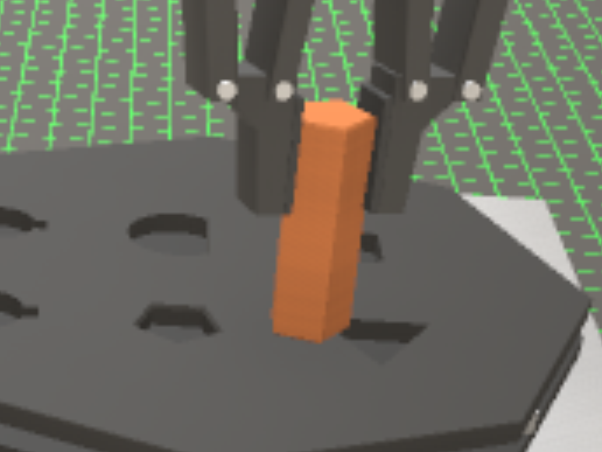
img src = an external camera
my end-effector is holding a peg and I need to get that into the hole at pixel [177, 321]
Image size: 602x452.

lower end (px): [306, 325]
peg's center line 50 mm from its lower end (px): [326, 154]
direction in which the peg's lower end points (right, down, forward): [-0.03, 0.82, 0.57]
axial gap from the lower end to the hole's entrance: 1.3 mm
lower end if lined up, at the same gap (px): [178, 317]
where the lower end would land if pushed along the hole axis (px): [305, 329]
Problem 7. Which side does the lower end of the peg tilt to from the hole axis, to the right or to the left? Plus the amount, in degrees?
right, 1.2°
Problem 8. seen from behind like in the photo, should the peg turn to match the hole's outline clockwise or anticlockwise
clockwise
